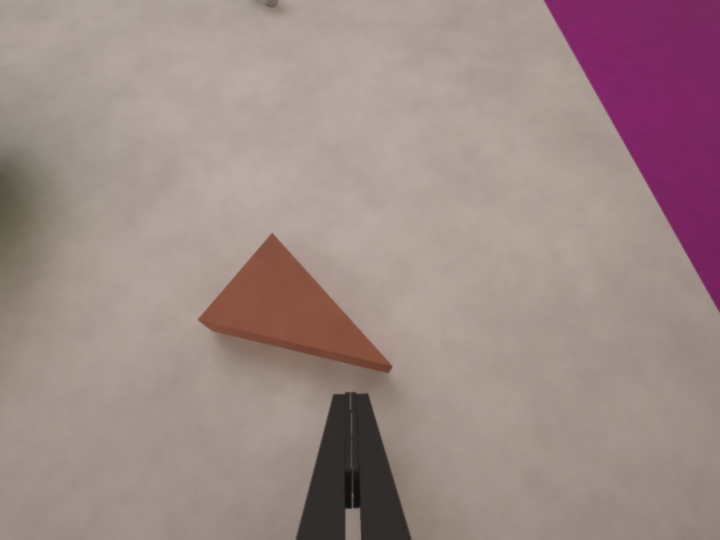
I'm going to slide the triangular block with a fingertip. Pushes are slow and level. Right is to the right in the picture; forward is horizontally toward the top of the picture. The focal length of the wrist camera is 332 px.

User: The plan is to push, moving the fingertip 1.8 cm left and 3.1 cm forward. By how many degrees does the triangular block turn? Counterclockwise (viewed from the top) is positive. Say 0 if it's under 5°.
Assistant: 15
